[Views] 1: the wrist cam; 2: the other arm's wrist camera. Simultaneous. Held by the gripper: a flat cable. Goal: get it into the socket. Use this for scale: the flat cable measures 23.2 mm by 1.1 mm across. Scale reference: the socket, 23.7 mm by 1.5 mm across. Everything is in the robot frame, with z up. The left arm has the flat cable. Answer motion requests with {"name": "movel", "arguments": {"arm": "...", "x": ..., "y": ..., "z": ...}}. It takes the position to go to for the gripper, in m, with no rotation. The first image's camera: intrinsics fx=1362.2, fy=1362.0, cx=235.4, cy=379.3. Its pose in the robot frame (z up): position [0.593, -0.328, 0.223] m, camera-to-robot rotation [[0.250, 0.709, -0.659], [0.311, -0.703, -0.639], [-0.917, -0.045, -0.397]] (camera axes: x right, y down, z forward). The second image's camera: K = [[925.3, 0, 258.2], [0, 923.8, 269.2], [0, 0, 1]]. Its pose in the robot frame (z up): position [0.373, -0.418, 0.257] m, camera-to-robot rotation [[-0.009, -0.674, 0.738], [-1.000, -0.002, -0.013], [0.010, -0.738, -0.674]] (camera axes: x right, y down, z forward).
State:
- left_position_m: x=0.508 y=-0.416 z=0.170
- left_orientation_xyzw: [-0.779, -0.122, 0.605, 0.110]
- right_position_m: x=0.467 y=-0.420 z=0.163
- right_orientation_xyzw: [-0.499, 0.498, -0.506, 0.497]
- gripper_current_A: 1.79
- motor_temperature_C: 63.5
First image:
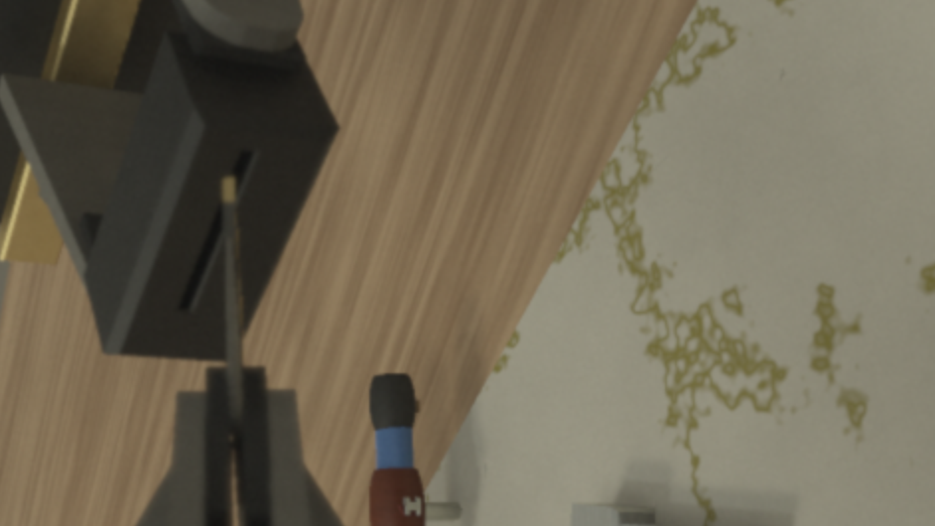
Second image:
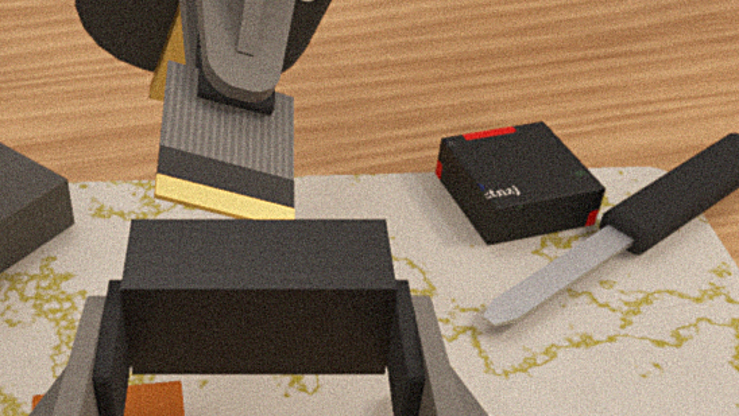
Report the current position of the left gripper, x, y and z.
x=0.508 y=-0.416 z=0.170
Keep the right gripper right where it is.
{"name": "movel", "arguments": {"arm": "right", "x": 0.467, "y": -0.420, "z": 0.163}}
